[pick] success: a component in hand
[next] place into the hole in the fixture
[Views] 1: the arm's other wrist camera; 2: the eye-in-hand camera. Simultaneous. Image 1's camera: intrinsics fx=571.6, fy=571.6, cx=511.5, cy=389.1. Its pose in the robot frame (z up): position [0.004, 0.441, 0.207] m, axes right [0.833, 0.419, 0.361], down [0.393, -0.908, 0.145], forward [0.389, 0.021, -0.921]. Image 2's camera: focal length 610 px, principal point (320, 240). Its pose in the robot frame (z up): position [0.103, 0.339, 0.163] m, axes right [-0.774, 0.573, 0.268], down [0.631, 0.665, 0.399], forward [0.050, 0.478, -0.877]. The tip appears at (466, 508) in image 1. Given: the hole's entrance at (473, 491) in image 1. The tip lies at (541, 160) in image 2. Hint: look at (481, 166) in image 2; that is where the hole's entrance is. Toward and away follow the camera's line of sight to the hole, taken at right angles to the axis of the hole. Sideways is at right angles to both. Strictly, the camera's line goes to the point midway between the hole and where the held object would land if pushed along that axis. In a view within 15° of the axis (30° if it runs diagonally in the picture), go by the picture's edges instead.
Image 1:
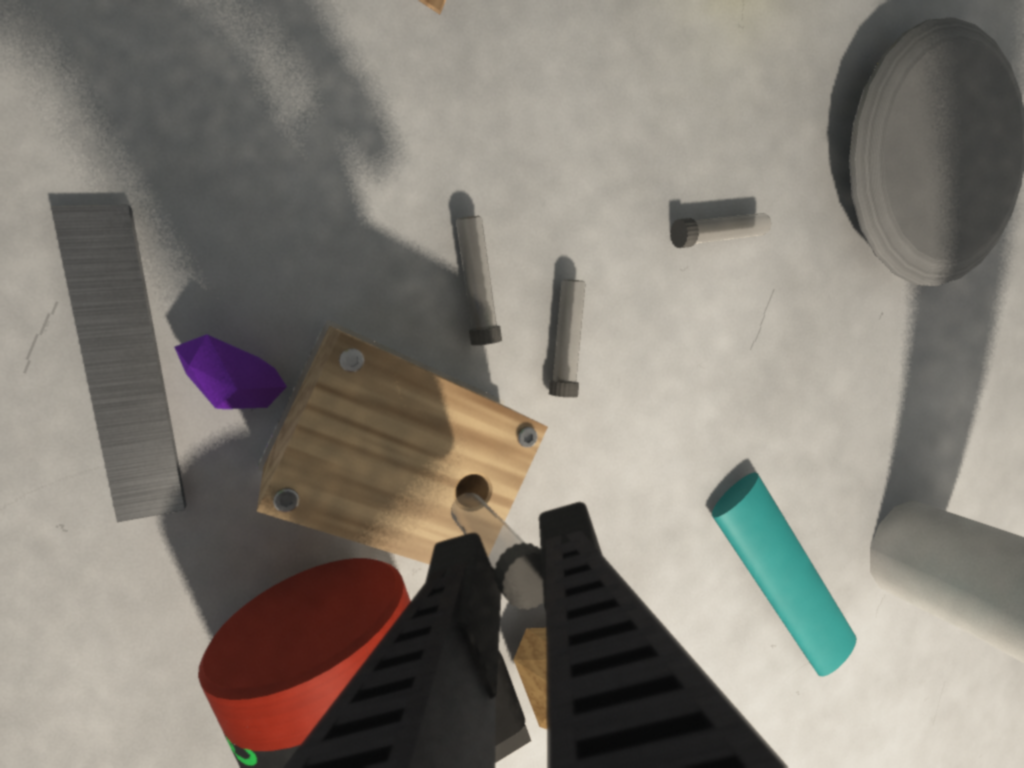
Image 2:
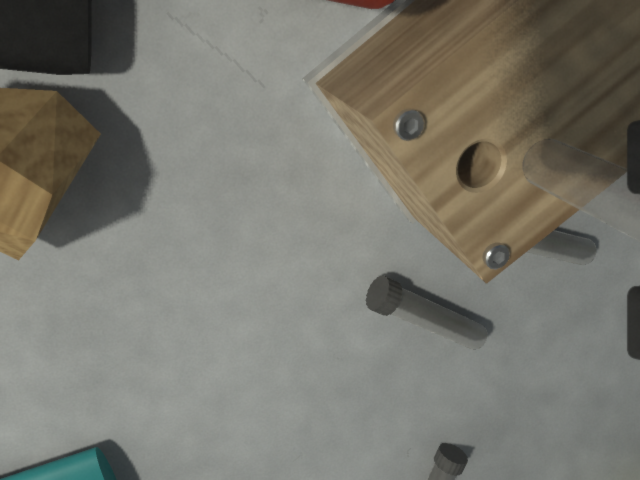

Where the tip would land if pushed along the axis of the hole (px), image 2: (500, 140)
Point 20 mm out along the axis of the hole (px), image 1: (495, 515)
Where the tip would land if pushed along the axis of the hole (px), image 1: (451, 491)
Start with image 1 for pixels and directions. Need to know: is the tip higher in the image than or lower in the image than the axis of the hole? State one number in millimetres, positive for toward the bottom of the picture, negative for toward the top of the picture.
-1
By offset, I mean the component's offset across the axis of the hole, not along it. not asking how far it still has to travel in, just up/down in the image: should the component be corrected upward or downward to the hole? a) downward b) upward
a
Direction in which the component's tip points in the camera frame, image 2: [-0.29, -0.40, 0.87]
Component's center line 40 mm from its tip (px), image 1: (521, 570)
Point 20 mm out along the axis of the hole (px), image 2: (534, 197)
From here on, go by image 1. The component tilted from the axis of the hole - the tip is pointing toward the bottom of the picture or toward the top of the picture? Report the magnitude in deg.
Down, 1.1 degrees
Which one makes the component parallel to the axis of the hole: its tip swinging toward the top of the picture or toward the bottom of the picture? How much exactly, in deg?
Up, 1.1 degrees
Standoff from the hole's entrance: 15 mm
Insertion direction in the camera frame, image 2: [-0.27, -0.40, 0.88]
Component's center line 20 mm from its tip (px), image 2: (614, 195)
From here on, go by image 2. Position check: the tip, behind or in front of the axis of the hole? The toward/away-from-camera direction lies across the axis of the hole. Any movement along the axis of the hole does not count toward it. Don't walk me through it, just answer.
Behind
